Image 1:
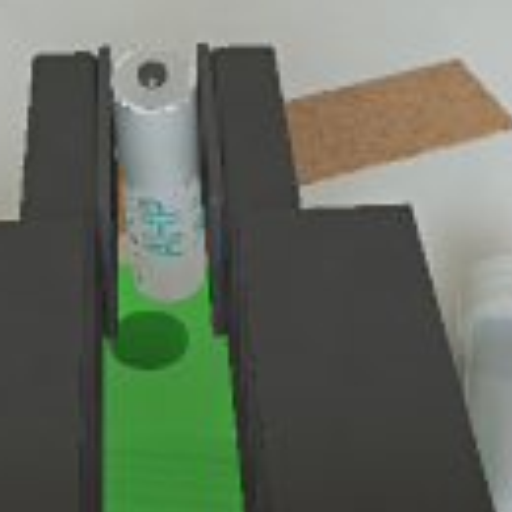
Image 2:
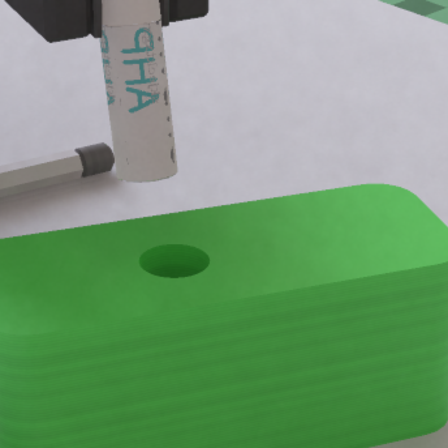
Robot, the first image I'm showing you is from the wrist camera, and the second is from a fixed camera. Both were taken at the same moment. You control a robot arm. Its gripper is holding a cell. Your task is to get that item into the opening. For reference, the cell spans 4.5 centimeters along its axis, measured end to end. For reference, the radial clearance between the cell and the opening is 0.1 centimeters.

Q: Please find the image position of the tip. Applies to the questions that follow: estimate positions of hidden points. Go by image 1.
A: (168, 272)
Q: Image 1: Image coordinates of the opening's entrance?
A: (148, 339)
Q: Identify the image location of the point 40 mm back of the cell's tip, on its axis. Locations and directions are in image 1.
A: (154, 98)
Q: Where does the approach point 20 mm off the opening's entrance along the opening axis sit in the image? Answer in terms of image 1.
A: (143, 244)
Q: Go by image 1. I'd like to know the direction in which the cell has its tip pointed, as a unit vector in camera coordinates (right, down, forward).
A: [0.03, 0.60, 0.80]
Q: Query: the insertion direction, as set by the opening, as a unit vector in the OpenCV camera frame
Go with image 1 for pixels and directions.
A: [0.02, 0.77, 0.63]
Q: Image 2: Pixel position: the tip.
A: (147, 176)
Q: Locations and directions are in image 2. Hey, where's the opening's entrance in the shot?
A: (174, 260)
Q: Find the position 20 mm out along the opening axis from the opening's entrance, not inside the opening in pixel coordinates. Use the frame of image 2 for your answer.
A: (171, 158)
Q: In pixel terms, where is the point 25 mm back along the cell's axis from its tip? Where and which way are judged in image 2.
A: (130, 29)
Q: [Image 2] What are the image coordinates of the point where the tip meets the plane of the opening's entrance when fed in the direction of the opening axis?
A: (150, 259)
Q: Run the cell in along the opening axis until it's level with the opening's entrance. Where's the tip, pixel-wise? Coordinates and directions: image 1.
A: (172, 349)
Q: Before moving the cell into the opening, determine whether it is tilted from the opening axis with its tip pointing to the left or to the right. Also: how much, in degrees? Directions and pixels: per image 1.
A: Right, 1°
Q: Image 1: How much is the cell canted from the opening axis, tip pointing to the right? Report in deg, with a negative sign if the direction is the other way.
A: 1
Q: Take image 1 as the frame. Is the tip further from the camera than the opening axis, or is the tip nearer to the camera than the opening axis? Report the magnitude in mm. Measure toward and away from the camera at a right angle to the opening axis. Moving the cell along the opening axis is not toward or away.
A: Nearer, 2 mm
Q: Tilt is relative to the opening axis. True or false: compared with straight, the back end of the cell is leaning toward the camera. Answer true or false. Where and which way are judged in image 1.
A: true
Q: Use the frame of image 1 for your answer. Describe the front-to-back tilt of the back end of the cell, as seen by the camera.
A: Leaning toward the camera
